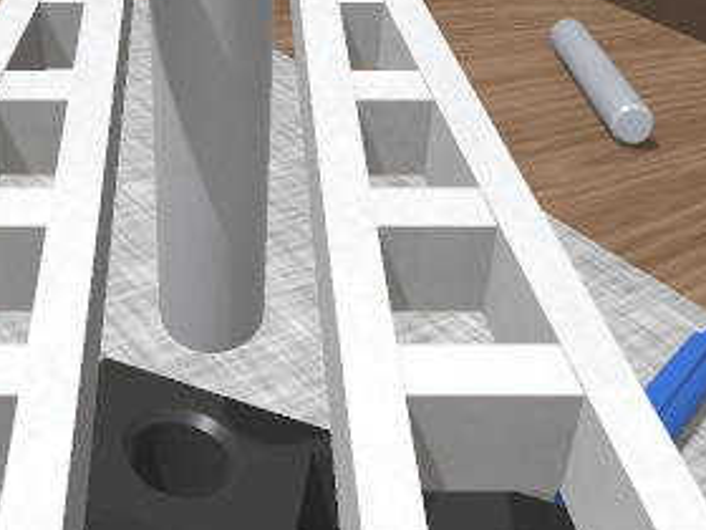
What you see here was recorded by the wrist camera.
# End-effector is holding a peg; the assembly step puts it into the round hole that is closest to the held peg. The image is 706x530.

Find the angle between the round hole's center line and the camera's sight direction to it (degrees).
51.8°
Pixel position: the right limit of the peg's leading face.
(253, 320)
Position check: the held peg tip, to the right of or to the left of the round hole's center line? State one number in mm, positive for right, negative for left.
0.0
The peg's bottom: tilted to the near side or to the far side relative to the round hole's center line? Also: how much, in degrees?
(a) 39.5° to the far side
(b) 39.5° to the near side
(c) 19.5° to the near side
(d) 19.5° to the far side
d
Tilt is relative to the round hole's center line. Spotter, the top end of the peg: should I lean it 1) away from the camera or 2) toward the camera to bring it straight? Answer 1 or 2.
1
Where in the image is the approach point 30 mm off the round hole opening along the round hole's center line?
(223, 258)
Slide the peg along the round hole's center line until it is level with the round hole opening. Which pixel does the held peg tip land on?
(182, 451)
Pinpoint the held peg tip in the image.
(211, 314)
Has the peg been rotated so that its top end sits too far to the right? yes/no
no
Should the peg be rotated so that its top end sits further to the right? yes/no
yes
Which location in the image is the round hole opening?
(182, 450)
